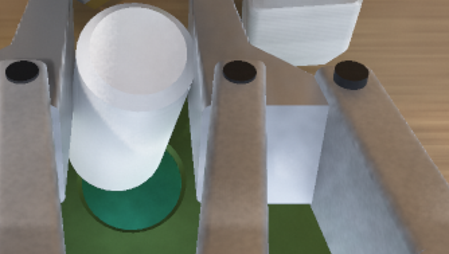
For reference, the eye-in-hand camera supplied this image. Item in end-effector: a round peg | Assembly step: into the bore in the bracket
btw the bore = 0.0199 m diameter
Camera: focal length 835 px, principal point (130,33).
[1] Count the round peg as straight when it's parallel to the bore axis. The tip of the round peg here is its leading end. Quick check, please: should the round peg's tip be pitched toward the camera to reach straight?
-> Yes

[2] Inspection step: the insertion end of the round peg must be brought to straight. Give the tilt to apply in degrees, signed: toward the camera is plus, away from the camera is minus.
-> 4°

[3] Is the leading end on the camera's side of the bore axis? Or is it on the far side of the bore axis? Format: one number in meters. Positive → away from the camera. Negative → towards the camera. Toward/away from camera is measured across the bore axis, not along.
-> 0.0038

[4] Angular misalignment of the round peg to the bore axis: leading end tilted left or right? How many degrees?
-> 6° left

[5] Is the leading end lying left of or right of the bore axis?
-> Left

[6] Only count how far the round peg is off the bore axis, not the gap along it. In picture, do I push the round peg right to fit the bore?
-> Yes
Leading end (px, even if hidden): (114,147)
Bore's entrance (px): (131,179)
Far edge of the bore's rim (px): (130,134)
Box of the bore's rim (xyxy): [81, 134, 181, 228]
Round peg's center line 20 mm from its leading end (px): (124,106)
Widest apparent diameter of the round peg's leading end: 76 px
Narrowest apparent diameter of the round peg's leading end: 71 px
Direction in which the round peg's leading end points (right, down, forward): [-0.10, 0.47, 0.88]
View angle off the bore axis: 22°
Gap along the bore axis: 0.0073 m
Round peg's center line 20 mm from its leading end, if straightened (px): (112,99)
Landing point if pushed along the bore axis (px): (114,162)
